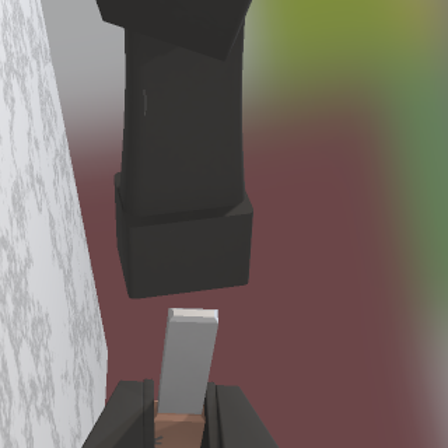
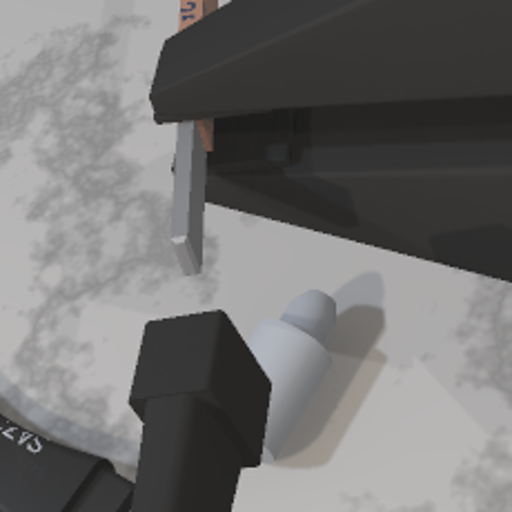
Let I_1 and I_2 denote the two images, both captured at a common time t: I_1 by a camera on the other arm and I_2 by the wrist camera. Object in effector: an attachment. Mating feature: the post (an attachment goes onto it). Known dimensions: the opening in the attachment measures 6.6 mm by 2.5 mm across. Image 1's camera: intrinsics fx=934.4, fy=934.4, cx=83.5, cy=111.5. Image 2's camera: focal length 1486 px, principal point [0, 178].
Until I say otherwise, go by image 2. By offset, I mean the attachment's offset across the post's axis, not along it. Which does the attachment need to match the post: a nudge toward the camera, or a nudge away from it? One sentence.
It needs a nudge toward the camera.

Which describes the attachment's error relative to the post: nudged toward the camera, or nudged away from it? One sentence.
It's nudged away from the camera.

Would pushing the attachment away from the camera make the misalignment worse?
Yes

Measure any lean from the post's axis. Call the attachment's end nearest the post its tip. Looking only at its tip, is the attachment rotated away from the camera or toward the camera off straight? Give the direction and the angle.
Toward the camera, 6.0°

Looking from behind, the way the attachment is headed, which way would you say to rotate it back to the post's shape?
Clockwise.

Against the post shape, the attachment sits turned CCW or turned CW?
CCW

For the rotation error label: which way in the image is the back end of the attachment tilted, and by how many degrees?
Left, 6.6°

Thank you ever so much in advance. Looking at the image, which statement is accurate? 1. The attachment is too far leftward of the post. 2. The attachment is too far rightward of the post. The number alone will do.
2
